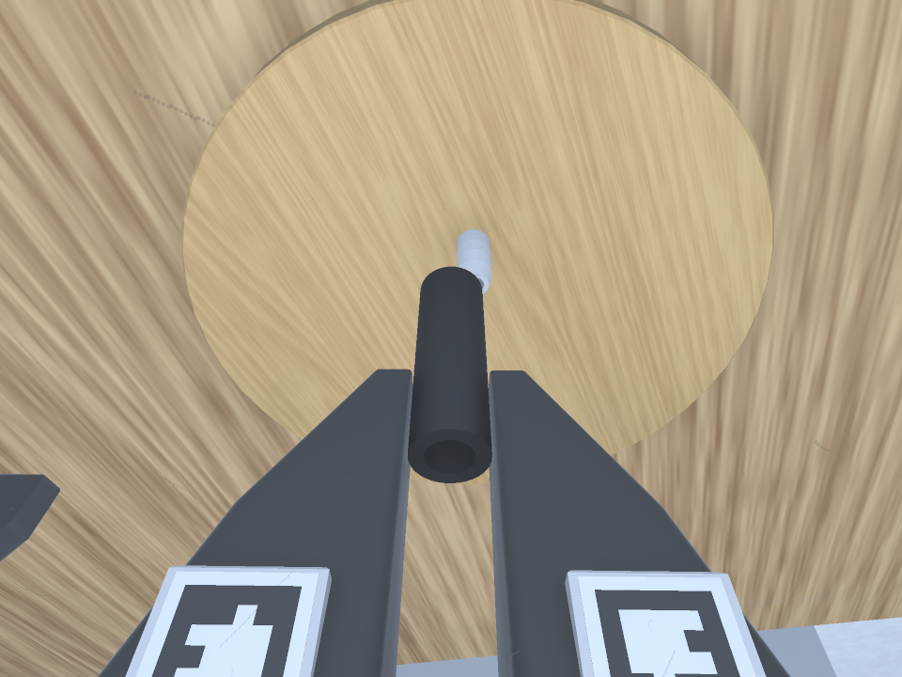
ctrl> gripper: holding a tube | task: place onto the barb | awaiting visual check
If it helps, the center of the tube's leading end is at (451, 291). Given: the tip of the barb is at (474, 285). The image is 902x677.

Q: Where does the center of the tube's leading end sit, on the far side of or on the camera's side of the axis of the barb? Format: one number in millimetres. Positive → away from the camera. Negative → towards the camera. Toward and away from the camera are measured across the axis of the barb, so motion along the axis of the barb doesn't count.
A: 0.2
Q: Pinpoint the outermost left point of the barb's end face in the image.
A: (460, 285)
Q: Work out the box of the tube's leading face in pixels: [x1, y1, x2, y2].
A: [420, 265, 482, 316]
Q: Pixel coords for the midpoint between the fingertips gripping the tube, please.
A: (450, 391)
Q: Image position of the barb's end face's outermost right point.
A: (488, 284)
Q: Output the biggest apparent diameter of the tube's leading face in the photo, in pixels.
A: 62 px
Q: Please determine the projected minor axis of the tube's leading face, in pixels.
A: 50 px
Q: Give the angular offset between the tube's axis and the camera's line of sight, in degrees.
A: 35 deg
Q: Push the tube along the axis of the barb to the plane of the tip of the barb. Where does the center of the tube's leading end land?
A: (451, 286)
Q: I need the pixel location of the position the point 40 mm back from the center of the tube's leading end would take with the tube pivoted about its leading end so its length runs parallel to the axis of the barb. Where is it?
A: (449, 443)
